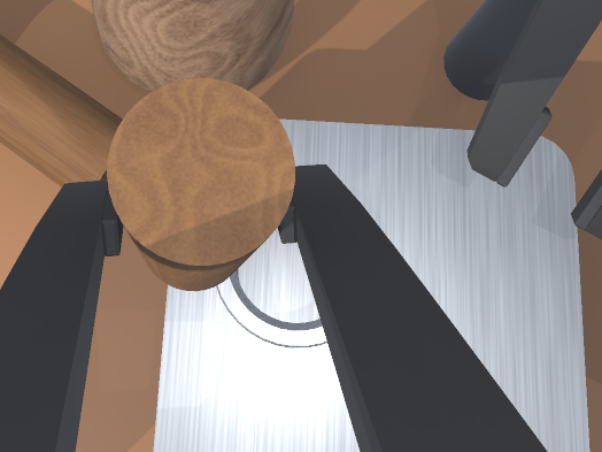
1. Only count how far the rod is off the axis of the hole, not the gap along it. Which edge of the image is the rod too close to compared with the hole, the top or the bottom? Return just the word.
top
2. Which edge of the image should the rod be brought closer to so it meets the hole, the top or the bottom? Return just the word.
bottom
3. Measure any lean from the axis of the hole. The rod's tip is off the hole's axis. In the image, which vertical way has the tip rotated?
Up
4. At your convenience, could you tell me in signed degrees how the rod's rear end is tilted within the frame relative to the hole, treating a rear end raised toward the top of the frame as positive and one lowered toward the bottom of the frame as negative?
-2°
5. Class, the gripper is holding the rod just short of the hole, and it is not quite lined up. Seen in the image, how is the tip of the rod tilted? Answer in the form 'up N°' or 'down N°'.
up 2°
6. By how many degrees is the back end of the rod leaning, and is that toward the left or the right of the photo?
5°, toward the right.
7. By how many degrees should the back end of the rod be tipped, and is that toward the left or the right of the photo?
5°, toward the left.
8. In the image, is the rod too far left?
Yes
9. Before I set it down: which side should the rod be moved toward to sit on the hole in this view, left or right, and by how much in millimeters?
Right, 23 millimeters
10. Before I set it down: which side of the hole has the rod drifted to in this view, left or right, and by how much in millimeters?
Left, 23 millimeters
